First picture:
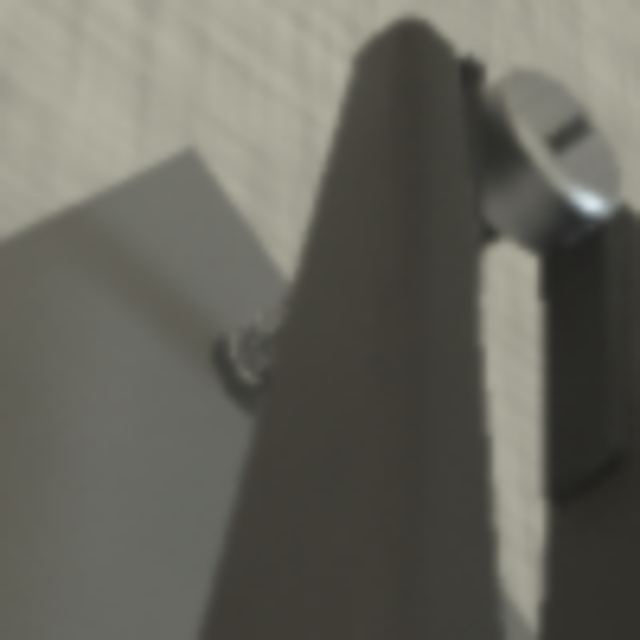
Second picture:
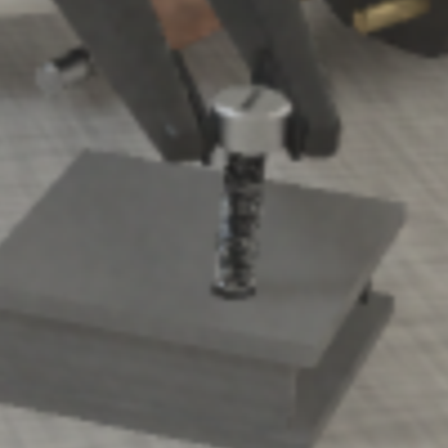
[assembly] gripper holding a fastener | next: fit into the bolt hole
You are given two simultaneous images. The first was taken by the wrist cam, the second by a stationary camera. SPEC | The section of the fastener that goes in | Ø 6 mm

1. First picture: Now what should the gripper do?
It's lined up and straight, so guide it straight in.
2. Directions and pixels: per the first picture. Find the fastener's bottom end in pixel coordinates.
(259, 368)
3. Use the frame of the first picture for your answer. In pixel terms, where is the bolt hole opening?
(247, 378)
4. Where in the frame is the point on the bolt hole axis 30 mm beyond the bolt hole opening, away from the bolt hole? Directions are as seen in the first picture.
(570, 136)
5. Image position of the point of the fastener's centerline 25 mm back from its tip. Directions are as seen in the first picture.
(526, 166)
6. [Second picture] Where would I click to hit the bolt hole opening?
(232, 290)
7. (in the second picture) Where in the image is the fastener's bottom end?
(233, 282)
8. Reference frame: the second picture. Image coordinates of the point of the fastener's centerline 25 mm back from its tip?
(249, 124)
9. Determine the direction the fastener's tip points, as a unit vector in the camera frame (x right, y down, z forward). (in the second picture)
[-0.01, 0.82, 0.57]
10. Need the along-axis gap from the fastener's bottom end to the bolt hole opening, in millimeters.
1 mm
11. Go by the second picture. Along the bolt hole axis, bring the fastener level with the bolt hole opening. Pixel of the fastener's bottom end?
(233, 290)
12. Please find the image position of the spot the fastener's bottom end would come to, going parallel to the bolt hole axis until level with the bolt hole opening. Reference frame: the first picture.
(246, 377)
